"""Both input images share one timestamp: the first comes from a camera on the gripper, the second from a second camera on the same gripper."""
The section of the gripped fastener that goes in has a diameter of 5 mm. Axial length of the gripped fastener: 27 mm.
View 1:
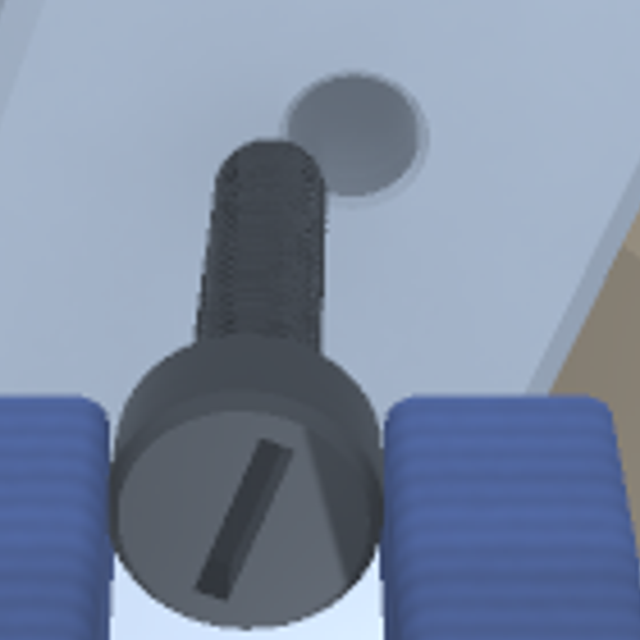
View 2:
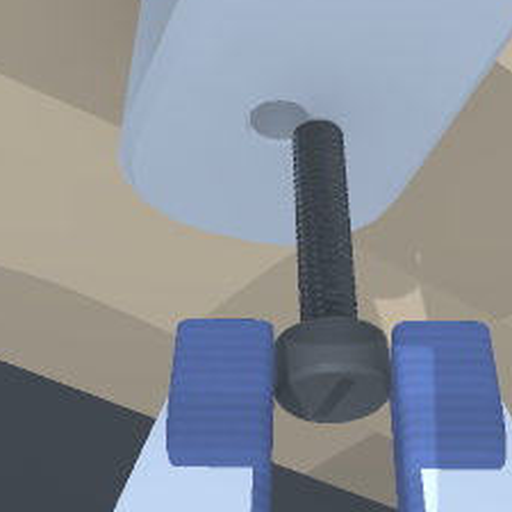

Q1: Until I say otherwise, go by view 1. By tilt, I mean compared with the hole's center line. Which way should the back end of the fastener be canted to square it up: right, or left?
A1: It should be canted right.
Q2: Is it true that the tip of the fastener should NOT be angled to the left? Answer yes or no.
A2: no
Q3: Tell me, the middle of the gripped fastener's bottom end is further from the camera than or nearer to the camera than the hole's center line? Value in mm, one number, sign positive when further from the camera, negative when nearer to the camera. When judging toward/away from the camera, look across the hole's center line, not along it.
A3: +0.9
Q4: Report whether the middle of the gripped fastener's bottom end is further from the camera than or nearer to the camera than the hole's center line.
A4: Further
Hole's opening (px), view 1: [353, 141]
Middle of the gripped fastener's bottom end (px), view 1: [270, 187]
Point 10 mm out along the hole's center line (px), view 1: [363, 242]
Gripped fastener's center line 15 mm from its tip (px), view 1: [257, 350]
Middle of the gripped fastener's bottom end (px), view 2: [317, 134]
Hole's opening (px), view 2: [279, 123]
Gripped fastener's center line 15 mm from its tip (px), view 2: [325, 268]
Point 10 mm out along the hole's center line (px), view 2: [277, 206]
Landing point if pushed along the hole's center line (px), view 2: [317, 116]
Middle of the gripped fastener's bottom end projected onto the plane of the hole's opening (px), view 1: [270, 164]
